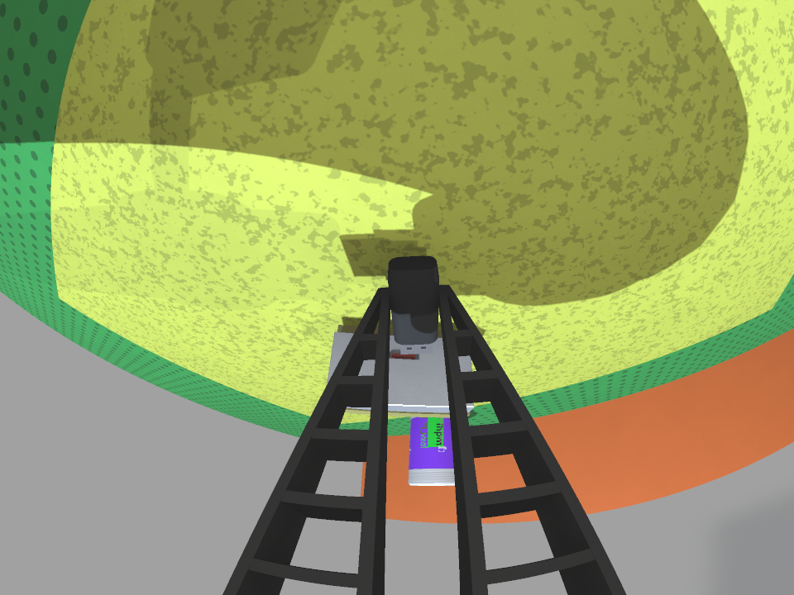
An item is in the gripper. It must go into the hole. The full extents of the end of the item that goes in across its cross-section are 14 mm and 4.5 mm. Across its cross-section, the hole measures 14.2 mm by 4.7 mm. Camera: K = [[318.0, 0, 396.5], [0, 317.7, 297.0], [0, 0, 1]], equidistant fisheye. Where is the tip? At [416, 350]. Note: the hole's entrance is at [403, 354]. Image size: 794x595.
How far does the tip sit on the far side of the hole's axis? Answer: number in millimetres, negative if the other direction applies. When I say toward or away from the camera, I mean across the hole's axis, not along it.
-0.4
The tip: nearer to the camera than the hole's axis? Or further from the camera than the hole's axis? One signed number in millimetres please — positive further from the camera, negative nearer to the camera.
-0.4
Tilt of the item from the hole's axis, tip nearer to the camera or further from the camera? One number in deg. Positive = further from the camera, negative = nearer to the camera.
-14
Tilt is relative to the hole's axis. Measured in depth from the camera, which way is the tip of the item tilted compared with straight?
Toward the camera
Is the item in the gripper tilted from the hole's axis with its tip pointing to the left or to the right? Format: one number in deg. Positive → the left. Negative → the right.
-9
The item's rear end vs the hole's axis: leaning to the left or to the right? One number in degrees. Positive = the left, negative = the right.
9
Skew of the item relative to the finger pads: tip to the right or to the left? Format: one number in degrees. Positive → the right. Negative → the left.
0
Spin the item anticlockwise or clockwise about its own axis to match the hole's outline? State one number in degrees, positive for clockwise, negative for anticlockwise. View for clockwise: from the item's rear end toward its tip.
2
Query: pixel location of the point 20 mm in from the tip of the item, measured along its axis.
[415, 318]
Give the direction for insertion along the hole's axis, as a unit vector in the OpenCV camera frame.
[-0.04, 0.56, 0.83]
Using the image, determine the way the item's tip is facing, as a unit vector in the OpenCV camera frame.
[0.07, 0.76, 0.65]
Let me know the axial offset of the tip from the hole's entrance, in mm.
7.5
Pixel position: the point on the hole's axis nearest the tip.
[404, 347]
